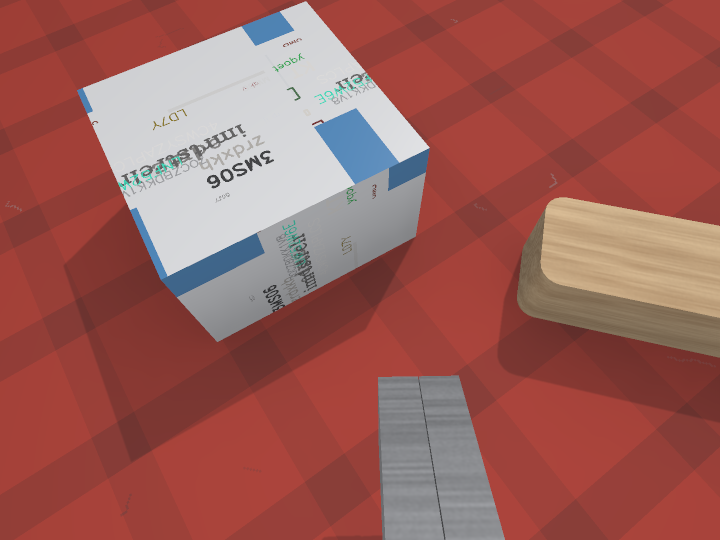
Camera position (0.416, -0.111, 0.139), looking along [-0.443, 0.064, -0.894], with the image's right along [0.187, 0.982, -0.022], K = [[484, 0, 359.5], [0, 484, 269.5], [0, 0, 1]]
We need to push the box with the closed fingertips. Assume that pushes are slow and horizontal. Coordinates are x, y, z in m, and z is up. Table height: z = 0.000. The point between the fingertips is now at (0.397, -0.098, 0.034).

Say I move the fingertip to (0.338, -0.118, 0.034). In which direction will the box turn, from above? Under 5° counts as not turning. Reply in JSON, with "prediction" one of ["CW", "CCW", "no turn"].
{"prediction": "no turn"}
